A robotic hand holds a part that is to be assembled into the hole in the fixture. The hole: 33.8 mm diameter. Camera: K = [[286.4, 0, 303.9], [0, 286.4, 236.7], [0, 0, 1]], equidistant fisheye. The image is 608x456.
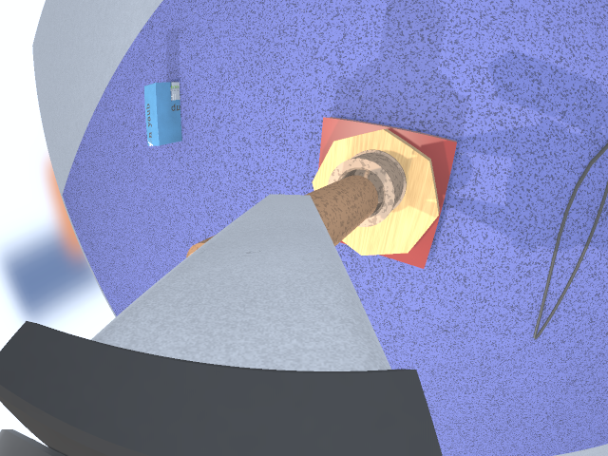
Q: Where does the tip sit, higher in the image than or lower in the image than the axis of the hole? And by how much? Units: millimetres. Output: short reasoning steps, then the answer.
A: Tip at (357, 196), hole at (359, 193)
Gap along the axis ≈ 2.5 mm
Pushed straight in, it lands at (359, 195)
Its miss has a component of 2.2 px down in the image
Scale that way ≈ 1.38 px/mm
Offset = 2.2 / 1.38 = 1.6 mm
Answer: lower, 1.6 mm
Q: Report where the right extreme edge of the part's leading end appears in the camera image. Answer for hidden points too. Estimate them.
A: (376, 199)
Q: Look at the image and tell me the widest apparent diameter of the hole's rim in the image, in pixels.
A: 49 px
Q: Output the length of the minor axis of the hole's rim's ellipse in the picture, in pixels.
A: 44 px
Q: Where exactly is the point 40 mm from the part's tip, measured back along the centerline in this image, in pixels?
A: (333, 211)
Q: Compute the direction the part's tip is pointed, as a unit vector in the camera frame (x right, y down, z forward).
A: [0.50, -0.34, 0.80]
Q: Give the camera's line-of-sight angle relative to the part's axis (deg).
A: 24 degrees
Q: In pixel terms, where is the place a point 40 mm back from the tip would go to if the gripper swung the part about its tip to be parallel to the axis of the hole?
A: (335, 214)
